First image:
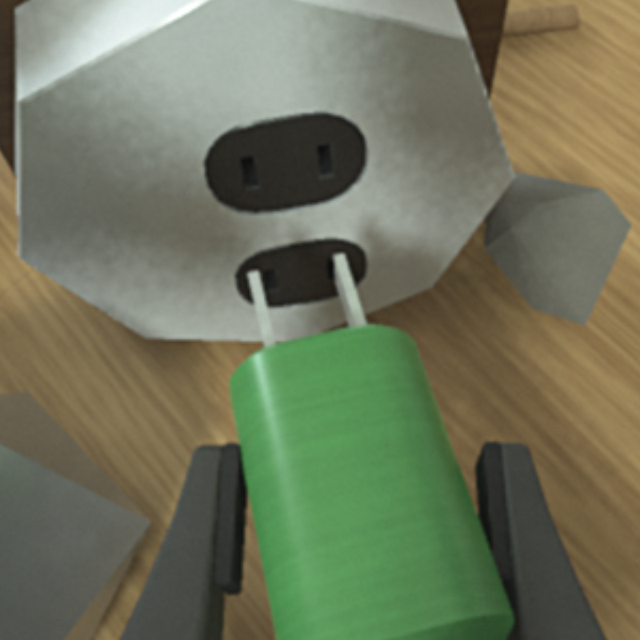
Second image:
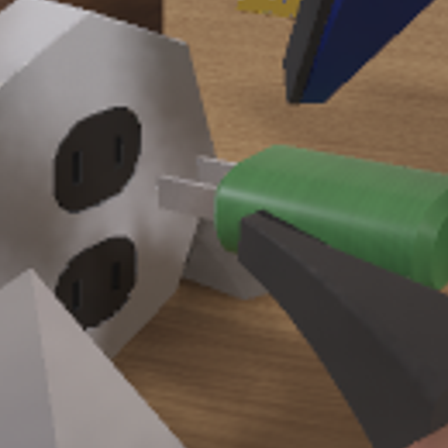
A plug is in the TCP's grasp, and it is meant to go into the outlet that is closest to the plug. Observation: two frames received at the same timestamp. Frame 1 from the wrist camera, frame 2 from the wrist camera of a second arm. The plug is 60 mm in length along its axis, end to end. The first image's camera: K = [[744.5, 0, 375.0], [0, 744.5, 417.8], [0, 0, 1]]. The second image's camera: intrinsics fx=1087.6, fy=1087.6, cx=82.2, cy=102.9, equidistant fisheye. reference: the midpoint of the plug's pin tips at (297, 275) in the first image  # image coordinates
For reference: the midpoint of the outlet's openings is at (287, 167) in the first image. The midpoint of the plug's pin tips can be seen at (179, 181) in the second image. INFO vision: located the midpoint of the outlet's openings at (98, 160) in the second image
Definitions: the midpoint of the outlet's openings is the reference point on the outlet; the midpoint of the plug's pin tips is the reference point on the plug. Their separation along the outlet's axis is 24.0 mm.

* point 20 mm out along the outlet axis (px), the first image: (309, 265)
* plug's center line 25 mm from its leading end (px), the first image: (335, 415)
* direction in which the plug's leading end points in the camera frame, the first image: [-0.25, -0.83, 0.50]
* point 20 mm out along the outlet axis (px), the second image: (170, 188)
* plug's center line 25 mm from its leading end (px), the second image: (286, 204)
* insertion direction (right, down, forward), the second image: [-0.71, -0.25, 0.66]
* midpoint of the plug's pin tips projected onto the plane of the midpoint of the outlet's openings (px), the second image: (92, 147)
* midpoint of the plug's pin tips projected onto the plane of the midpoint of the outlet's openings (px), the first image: (272, 154)

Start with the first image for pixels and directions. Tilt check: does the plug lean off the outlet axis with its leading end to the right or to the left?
left

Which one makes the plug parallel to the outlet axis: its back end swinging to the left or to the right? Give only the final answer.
left

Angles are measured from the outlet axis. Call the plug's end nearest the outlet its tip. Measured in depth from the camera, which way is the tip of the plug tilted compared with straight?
Away from the camera

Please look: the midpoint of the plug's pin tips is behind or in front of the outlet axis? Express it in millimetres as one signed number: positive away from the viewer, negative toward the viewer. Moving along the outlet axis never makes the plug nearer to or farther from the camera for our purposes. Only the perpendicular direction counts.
-3.6

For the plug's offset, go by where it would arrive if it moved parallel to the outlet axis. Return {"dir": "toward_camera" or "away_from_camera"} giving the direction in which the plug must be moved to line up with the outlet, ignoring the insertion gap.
{"dir": "away_from_camera"}

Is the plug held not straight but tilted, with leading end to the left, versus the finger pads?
yes

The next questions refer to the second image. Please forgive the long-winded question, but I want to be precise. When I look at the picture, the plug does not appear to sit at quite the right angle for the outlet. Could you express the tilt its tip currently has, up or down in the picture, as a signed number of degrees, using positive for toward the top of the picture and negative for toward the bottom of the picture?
-7°

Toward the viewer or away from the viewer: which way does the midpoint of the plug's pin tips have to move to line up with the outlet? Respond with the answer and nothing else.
away

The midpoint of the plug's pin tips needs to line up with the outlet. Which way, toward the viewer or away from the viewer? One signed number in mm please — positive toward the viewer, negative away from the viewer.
-3.6
